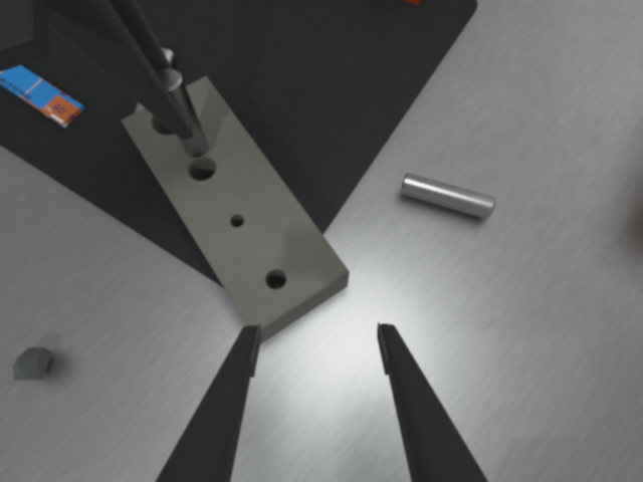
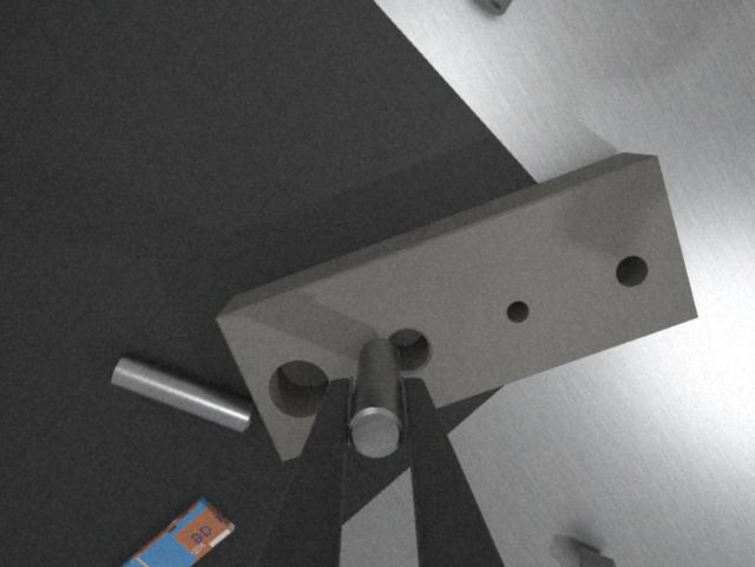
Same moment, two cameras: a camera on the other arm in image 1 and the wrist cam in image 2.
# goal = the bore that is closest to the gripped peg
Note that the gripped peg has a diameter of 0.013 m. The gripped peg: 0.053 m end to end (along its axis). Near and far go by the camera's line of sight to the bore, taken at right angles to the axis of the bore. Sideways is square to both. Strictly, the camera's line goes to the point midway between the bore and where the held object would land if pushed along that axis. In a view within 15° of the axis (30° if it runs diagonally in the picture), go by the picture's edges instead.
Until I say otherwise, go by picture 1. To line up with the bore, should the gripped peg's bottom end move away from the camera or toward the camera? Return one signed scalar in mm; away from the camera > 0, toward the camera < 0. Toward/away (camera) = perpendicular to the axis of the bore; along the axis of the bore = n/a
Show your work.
Picture 1: tip at [197, 148], bore at [201, 167]
Picture 2: tip at [379, 356], bore at [407, 351]
Let g be the gap along the axis, d the offset away from picture 1's camera, and s the offset to the right in picture 1
s ≈ 2.5 mm
In picture 1 it looks 10.2 mm out along the axis: 0.56 g + 0.83 d - 0.01 s = 10.2
In picture 2 it looks -8.9 mm across the axis (right is positive): -0.99 d - 0.12 s = -8.9
Solving: g = 5.4 mm, d = 8.7 mm
Answer: -8.7
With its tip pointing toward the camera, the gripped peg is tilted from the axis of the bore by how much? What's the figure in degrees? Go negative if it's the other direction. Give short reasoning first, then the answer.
If it were straight, the gripped peg would be seen about 37° from end-on
It's seen about 37° from end-on
Its rear end leans 37 - 37 = 0°
Answer: 0
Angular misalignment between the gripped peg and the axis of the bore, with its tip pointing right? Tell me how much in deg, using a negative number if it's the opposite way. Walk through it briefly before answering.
Tip at [197, 148]
50 mm back along its center line: [167, 82]
If it were straight, that would be at [165, 84]
The difference has a component of 3.1 px right
At about 2.31 px/mm, that's 3.1 / 2.31 = 1.3 mm
Its rear end leans asin(1.3 / 50) = 1° that way, so its tip points left
Answer: -1
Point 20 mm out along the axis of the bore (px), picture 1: [191, 147]
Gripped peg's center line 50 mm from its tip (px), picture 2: [375, 429]
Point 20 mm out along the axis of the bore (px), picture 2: [410, 375]
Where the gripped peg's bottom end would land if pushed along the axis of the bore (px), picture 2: [379, 350]
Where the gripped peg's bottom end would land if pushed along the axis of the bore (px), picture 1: [199, 153]
